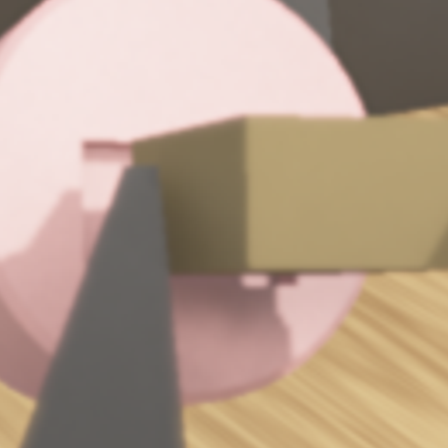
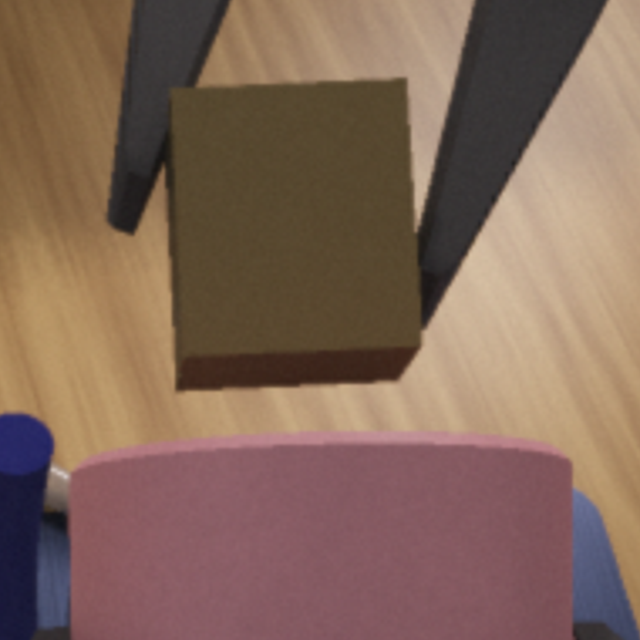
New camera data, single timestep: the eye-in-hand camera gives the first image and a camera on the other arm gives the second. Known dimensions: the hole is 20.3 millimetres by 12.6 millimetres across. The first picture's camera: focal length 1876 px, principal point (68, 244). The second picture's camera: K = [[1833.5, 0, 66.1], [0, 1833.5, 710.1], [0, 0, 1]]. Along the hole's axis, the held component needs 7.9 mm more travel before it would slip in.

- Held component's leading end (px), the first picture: (234, 208)
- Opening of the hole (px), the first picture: (191, 213)
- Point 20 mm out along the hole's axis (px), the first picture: (287, 175)
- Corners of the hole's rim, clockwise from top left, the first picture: (80, 138), (292, 147), (298, 286), (84, 282)
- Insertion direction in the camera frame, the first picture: [-0.32, 0.13, 0.94]
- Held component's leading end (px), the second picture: (294, 370)
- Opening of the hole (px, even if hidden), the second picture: (305, 464)
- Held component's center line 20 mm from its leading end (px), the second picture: (282, 133)
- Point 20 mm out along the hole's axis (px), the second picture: (303, 218)
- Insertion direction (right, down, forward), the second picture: [0.01, 1.00, 0.02]
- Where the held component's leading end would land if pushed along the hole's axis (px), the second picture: (295, 466)
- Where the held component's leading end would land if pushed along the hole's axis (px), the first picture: (199, 222)
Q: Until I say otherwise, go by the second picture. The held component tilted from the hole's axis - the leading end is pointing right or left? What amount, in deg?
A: Right, 2.6°
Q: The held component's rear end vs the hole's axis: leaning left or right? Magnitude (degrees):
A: Left, 2.6°
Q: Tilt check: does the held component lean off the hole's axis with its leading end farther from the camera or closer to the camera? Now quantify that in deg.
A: Closer, 5.4°
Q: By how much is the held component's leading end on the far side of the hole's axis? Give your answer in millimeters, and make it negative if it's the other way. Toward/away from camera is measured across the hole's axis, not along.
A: 0.7
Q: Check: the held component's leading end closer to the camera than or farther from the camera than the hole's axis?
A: Farther
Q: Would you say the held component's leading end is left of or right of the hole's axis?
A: Left
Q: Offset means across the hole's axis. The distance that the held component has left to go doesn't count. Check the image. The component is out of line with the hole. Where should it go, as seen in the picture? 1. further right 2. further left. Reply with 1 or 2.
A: 1
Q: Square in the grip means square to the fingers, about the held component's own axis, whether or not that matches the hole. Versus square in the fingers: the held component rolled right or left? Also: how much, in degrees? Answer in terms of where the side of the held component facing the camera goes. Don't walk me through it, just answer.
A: Left, 0.9°
